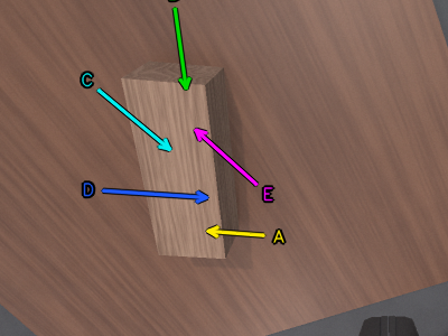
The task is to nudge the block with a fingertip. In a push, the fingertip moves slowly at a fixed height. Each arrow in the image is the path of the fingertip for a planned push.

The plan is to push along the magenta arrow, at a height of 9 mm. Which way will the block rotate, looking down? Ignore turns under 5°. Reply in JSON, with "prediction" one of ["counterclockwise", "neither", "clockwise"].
{"prediction": "counterclockwise"}
